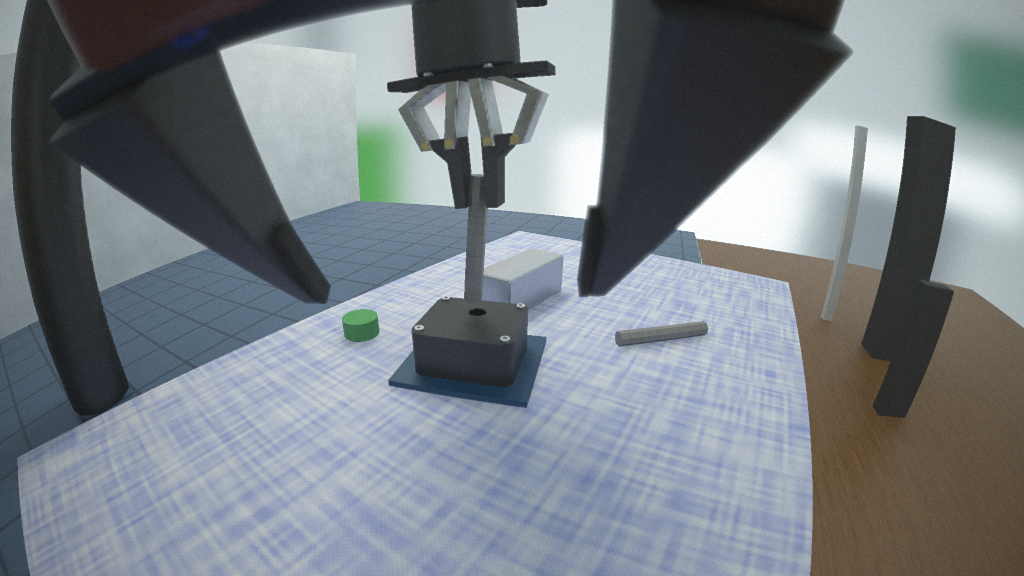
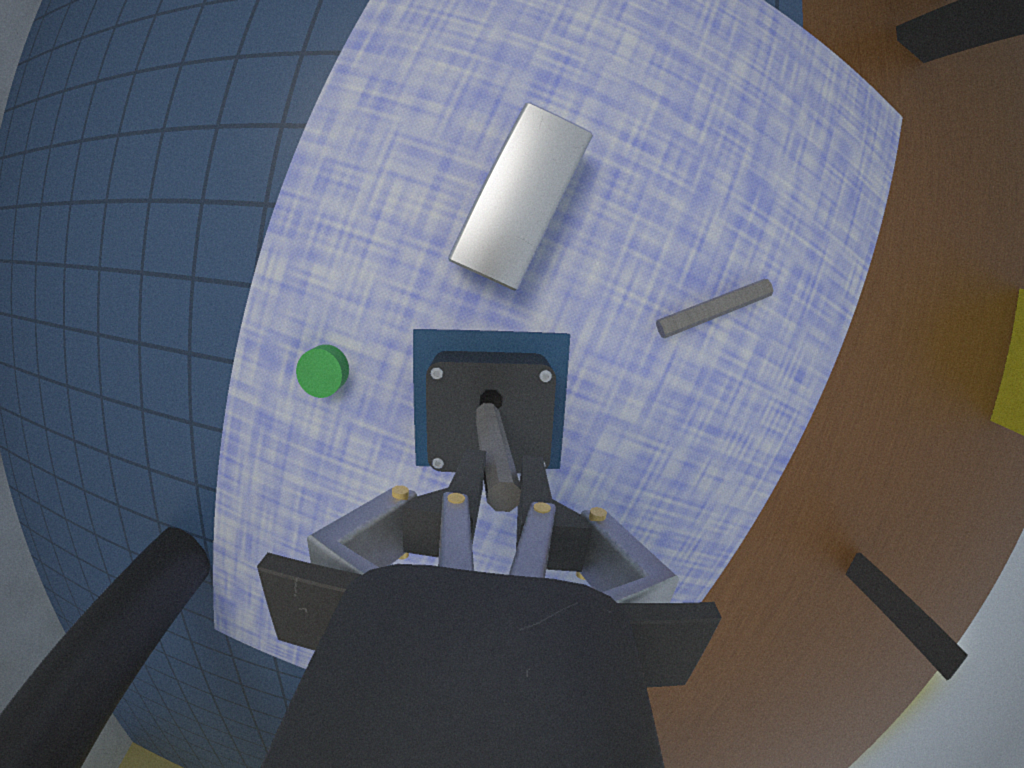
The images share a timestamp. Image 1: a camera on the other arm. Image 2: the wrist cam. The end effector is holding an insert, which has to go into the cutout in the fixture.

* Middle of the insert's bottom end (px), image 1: (473, 299)
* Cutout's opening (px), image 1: (477, 311)
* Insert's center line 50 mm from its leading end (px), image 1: (477, 222)
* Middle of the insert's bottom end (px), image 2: (487, 414)
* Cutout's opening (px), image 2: (491, 401)
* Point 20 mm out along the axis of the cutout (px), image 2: (491, 414)
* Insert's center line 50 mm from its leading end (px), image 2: (496, 459)
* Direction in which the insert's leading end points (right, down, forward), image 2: [-0.12, -0.27, 0.96]
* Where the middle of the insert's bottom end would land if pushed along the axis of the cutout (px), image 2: (487, 407)
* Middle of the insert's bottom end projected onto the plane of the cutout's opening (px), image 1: (473, 313)
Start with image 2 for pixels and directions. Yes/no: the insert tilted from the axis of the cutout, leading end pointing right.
No
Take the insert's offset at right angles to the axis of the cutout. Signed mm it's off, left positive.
1.9 mm
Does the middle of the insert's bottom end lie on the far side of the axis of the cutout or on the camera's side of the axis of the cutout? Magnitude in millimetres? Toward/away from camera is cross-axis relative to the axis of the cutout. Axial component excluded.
Far side, 3.2 mm
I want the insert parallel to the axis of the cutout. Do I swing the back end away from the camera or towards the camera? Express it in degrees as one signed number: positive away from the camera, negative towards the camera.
0
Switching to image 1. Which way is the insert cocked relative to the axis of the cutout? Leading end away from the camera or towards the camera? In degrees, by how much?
Away, 1 degree
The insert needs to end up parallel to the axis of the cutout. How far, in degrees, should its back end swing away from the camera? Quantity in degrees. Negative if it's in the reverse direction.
1
